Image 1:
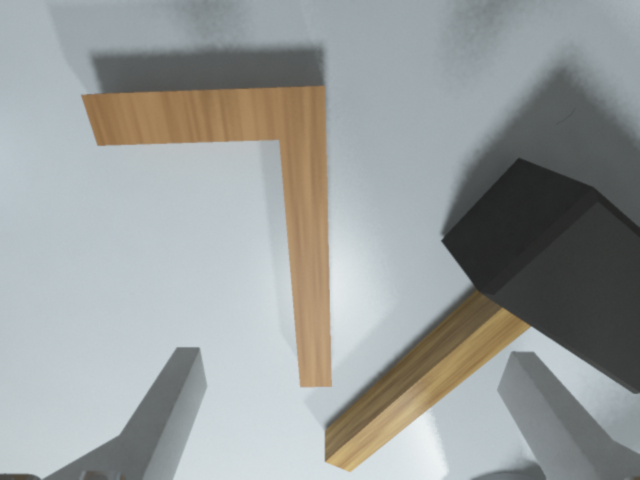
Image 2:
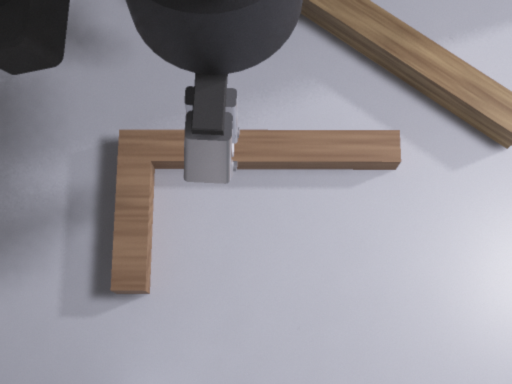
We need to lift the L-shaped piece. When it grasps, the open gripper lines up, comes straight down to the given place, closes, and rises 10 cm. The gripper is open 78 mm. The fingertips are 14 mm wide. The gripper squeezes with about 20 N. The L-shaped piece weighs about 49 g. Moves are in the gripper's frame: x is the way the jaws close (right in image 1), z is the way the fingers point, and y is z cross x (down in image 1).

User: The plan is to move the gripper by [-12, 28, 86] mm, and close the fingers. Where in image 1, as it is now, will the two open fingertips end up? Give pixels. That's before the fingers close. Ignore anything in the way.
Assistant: [241, 278] and [386, 280]

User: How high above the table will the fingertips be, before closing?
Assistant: 9 mm

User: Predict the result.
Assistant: It's held firmly, and lifts cleanly.

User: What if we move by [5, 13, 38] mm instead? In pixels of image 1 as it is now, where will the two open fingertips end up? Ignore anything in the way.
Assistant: [254, 313] and [458, 316]

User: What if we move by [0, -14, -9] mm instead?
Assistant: [181, 355] and [542, 360]

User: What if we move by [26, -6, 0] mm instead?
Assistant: [304, 351] and [613, 355]

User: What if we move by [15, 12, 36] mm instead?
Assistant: [278, 314] and [485, 317]

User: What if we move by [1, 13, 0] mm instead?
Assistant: [214, 401] and [493, 404]
